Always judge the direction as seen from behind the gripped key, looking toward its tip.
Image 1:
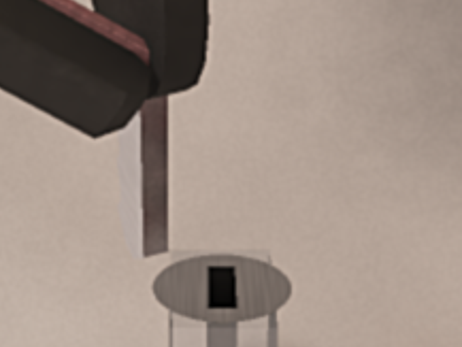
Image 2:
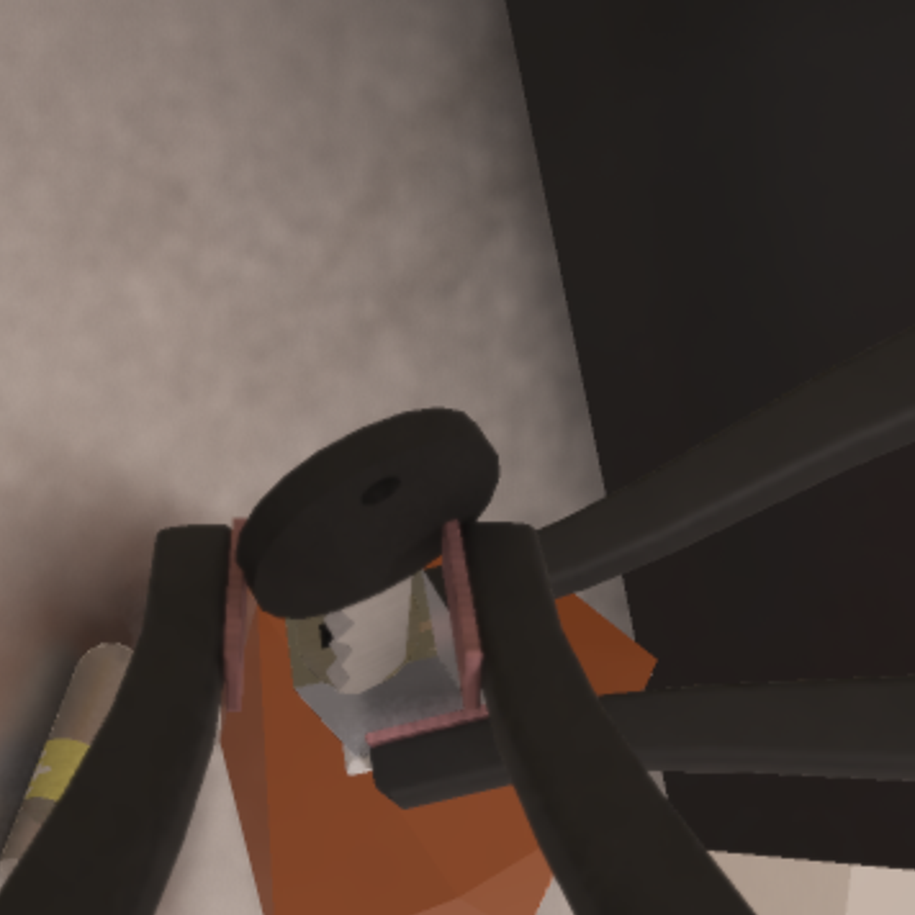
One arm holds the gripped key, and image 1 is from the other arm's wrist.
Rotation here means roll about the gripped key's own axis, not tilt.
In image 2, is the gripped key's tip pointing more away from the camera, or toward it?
Away
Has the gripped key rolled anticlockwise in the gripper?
Yes
